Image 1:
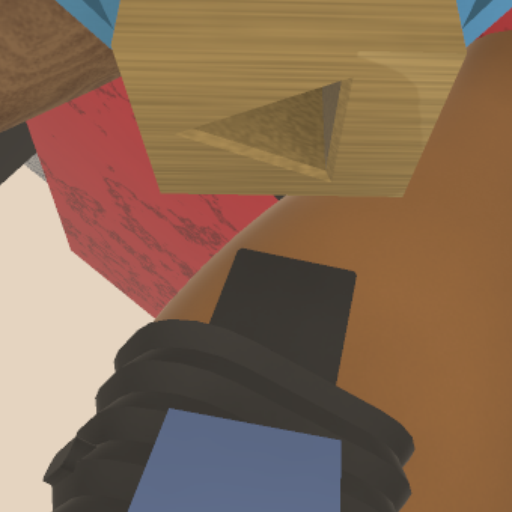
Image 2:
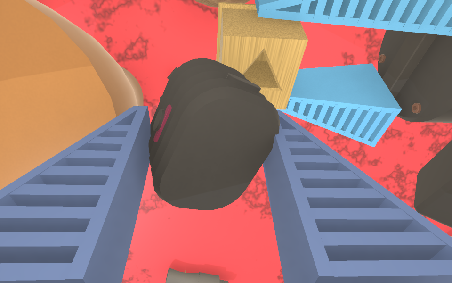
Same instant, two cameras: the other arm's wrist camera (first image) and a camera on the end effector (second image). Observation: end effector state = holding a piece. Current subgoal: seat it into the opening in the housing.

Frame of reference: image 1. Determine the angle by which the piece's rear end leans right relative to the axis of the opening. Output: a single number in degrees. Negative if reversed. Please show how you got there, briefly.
Tip at (296, 279)
20 mm back along its center line: (263, 396)
If it were straight, that would be at (297, 413)
The difference has a component of 33.4 px left
At about 7.1 px/mm, that's 33.4 / 7.1 = 4.7 mm
Its rear end leans asin(4.7 / 20) = 14° that way, so its tip points right
Answer: -14

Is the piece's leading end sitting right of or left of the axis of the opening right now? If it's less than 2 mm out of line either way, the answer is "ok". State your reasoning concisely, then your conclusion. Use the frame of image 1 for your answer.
Tip at (296, 279), opening at (285, 136)
Gap along the axis ≈ 8.1 mm
Pushed straight in, it lands at (296, 233)
Its miss has a component of 9.7 px right
Scale that way ≈ 6.79 px/mm
Offset = 9.7 / 6.79 = 1.4 mm
Answer: ok

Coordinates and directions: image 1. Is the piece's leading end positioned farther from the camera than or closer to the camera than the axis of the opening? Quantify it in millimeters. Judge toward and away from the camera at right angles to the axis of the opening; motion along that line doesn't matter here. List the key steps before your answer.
Image 1: tip at (296, 279), opening at (285, 136)
Image 2: tip at (186, 92), opening at (258, 77)
Let g be the gap along the axis, d the offset away from image 1's camera, and s the offset to the right in image 1
s ≈ 1.4 mm
In image 1 it looks 23.2 mm out along the axis: 0.84 g + 0.54 d - 0.01 s = 23.2
In image 2 it looks -29.6 mm across the axis (right is positive): -0.97 d - 0.25 s = -29.6
Solving: g = 8.3 mm, d = 30.2 mm
Answer: farther, 30.2 mm

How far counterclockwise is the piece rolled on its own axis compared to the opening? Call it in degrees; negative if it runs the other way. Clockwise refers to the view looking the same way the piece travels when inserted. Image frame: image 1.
-27

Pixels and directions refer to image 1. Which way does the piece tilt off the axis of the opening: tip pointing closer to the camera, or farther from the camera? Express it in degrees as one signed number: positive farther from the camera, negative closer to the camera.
17

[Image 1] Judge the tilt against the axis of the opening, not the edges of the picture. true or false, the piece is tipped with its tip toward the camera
false
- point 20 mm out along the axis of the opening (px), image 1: (285, 293)
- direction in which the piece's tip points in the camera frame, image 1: [0.24, -0.65, 0.72]
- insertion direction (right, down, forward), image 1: [0.00, -0.86, 0.52]
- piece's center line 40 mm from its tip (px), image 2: (214, 149)
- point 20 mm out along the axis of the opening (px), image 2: (264, 109)
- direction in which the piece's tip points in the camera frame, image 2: [-0.32, -0.56, 0.77]
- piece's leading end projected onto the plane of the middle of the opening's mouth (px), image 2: (187, 79)
